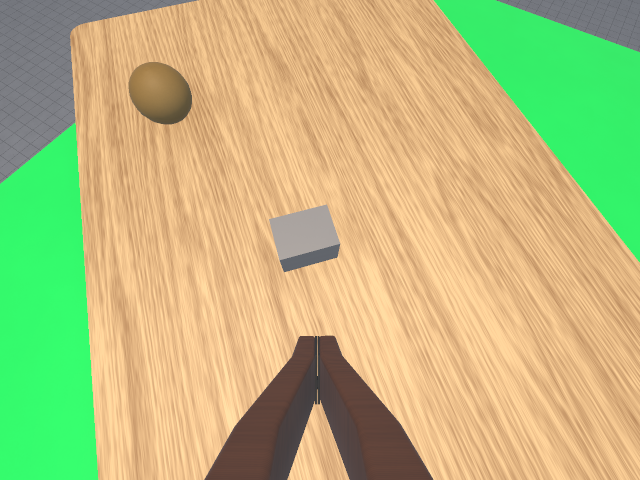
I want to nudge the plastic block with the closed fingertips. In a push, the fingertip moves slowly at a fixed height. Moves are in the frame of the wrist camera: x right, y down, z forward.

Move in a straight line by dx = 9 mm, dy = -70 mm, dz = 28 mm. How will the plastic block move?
It slides, and turns counterclockwise by about 55° (seen from above).

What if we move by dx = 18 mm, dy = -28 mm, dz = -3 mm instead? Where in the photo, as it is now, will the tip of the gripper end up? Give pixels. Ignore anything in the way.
(351, 305)

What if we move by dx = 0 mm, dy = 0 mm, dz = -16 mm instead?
(316, 370)

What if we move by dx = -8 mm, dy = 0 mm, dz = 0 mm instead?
(302, 357)

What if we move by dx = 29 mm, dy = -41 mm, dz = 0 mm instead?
(371, 279)
